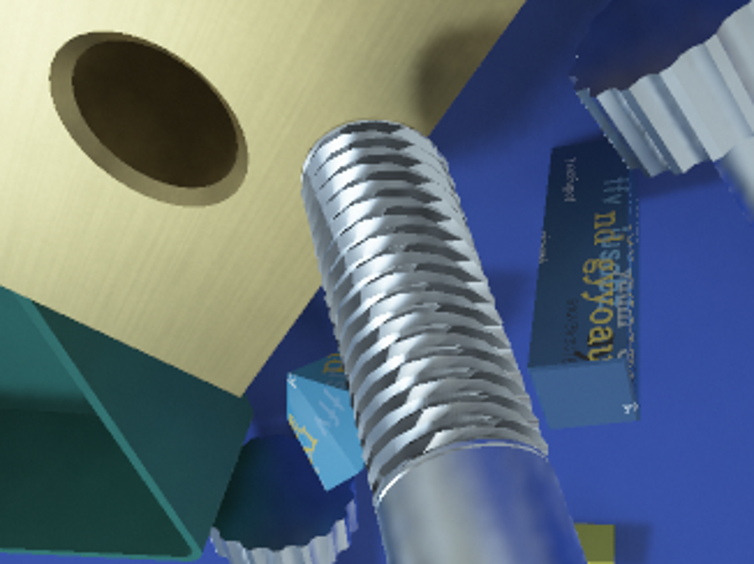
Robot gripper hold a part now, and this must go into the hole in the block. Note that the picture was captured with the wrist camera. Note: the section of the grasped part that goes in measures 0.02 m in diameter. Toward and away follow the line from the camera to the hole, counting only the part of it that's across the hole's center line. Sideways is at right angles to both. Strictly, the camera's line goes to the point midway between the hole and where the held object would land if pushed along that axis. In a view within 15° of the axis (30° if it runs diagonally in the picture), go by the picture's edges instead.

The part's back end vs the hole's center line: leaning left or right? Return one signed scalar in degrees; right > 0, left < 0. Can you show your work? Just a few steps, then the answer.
Tip at (376, 180)
50 mm back along its center line: (463, 479)
If it were straight, that would be at (282, 466)
The difference has a component of 162.2 px right
At about 9.72 px/mm, that's 162.2 / 9.72 = 16.7 mm
Its back end leans asin(16.7 / 50) = 20° that way, so its tip points left
Answer: 20

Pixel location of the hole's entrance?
(153, 127)

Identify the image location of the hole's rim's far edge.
(134, 179)

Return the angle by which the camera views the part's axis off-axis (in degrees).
37

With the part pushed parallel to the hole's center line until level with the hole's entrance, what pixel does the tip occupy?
(392, 133)
